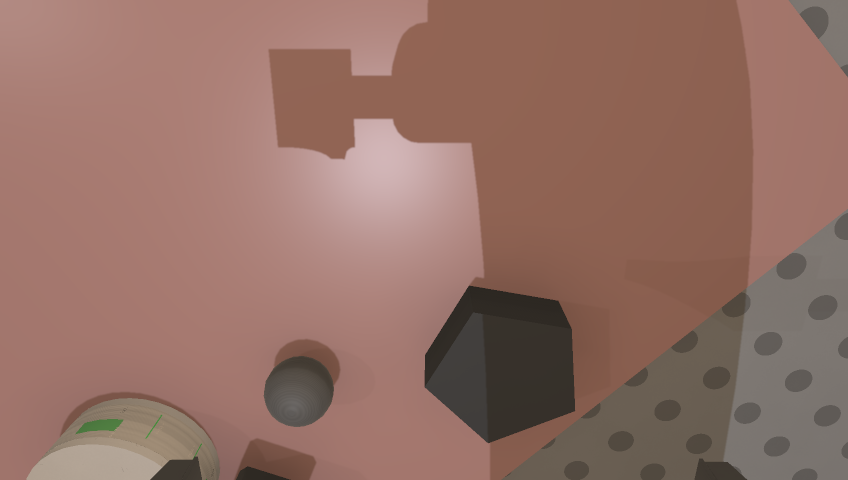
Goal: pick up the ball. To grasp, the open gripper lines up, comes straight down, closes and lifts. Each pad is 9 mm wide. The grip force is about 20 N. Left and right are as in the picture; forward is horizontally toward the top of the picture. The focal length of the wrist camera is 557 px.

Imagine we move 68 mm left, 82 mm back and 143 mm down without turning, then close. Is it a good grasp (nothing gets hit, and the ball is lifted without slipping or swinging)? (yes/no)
yes
